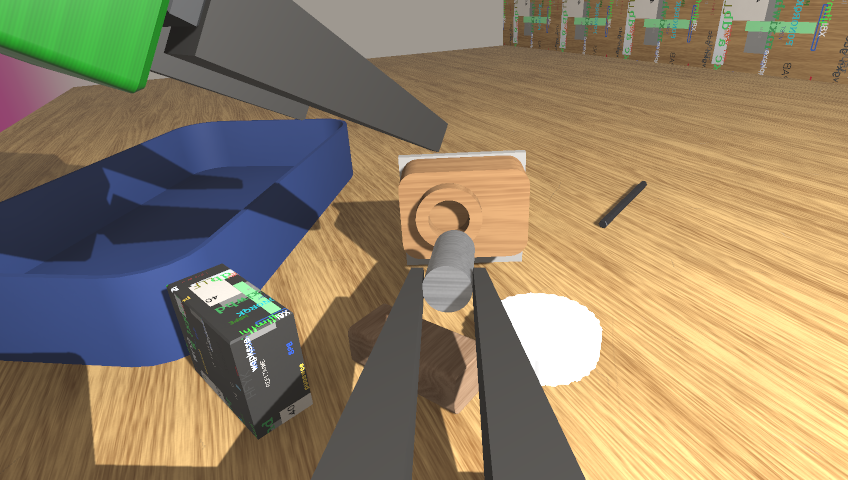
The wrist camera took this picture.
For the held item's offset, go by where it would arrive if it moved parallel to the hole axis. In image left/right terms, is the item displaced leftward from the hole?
No

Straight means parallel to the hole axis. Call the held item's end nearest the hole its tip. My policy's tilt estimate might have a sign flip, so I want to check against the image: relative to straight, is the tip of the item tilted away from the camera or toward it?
The tip is tilted away from the camera.

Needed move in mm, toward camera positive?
2 mm

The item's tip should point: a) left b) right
a
